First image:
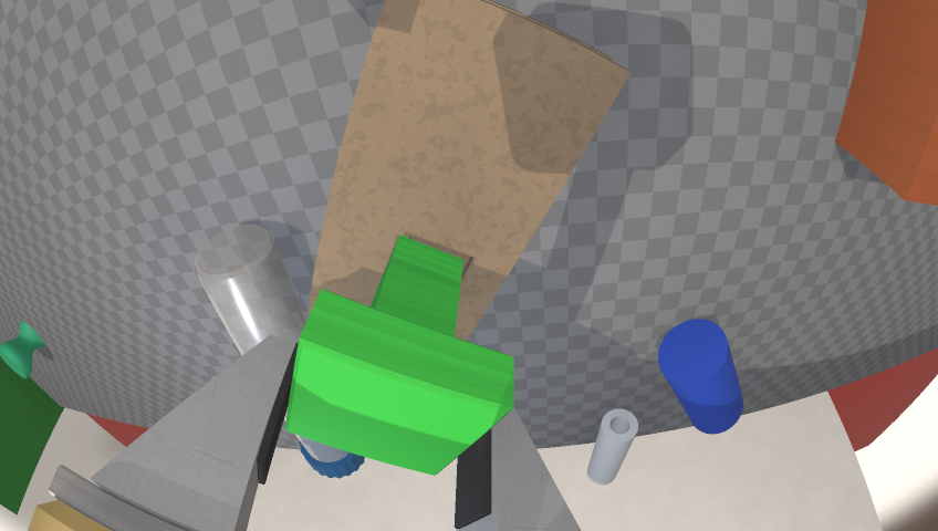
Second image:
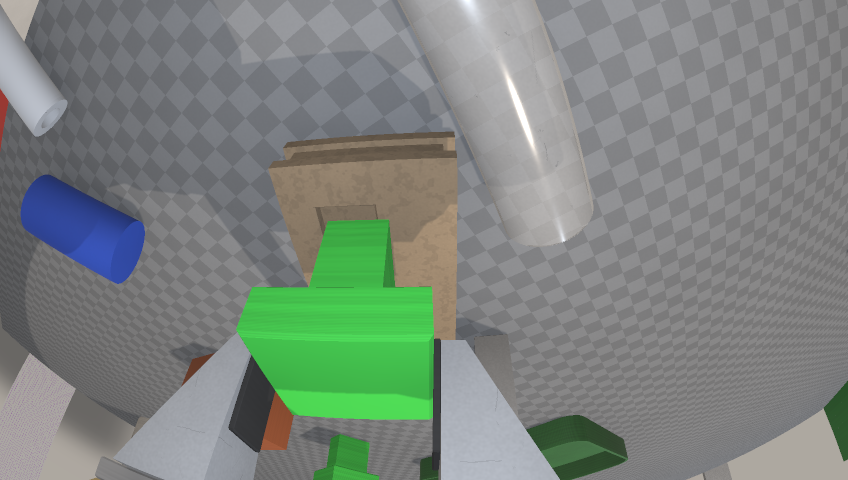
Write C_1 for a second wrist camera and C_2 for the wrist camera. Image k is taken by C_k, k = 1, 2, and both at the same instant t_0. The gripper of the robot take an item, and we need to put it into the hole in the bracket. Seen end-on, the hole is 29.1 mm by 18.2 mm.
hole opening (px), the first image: (426, 284)
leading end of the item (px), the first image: (413, 284)
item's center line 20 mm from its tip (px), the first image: (400, 338)
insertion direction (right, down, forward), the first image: [0.03, -0.65, 0.76]
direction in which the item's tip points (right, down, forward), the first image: [0.07, -0.64, 0.77]
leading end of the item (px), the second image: (363, 257)
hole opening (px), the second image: (352, 245)
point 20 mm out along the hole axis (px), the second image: (340, 292)
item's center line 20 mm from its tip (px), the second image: (356, 306)
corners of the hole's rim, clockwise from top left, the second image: (314, 208), (374, 206), (385, 276), (334, 277)
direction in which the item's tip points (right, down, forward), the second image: [-0.01, -0.64, 0.77]
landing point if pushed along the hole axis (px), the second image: (365, 249)
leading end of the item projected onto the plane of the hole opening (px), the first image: (415, 275)
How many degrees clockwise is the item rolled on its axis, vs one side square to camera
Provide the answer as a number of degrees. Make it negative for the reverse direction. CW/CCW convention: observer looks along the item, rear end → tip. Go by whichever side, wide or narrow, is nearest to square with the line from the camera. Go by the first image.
9
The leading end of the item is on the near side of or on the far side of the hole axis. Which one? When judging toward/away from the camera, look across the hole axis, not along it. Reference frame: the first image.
near side
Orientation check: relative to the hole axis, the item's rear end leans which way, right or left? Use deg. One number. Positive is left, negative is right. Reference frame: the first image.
2
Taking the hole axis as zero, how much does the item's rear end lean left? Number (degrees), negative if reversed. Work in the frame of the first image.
2
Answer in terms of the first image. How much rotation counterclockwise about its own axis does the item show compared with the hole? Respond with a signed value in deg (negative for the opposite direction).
-2
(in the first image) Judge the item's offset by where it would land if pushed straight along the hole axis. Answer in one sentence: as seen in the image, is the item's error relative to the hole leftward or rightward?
Its error is leftward.
